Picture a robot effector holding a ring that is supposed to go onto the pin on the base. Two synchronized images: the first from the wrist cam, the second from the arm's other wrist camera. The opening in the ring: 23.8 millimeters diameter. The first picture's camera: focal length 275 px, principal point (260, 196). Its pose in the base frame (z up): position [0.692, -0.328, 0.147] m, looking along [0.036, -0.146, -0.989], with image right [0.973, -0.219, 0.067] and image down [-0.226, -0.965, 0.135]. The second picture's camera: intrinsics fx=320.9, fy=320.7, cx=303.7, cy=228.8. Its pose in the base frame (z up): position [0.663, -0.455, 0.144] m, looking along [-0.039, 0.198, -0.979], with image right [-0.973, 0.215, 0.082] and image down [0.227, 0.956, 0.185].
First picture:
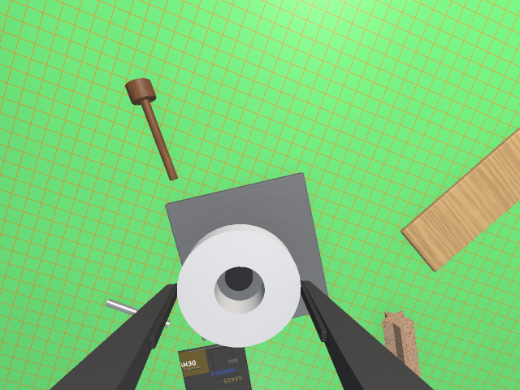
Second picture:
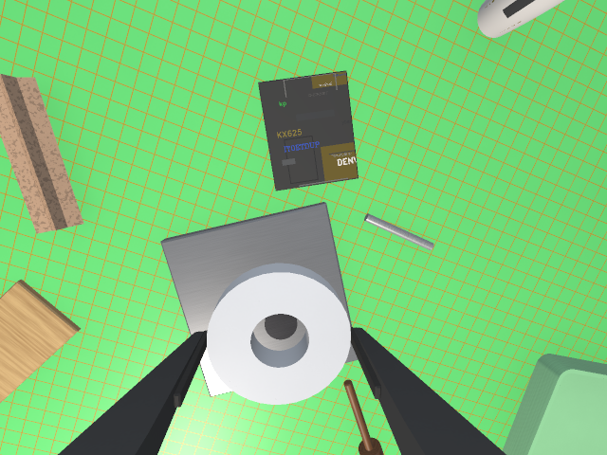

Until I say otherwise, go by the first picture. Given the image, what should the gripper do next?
It's lined up and straight, so guide it straight on.
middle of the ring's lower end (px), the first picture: (240, 279)
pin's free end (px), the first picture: (238, 277)
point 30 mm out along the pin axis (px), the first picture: (238, 308)
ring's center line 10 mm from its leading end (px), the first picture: (239, 288)
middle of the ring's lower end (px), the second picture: (279, 326)
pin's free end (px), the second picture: (281, 324)
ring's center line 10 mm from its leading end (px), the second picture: (280, 337)
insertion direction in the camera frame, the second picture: [-0.08, -0.18, 0.98]
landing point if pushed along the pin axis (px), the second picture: (279, 324)
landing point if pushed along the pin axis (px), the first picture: (240, 277)
